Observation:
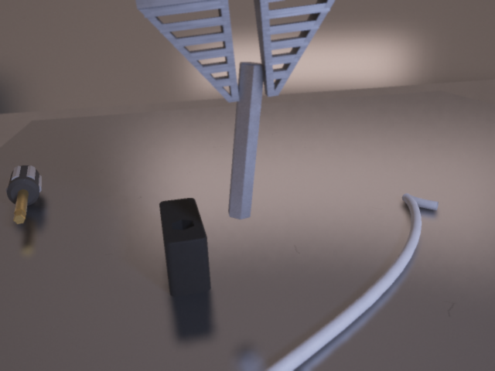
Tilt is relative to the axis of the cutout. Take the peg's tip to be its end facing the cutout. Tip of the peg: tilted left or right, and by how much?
Left by 7°
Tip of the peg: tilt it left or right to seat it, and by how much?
Right by 7°
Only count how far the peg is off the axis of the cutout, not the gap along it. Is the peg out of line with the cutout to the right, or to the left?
right
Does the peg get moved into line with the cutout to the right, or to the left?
left
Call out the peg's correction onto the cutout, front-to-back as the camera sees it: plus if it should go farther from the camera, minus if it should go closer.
+18.8 mm
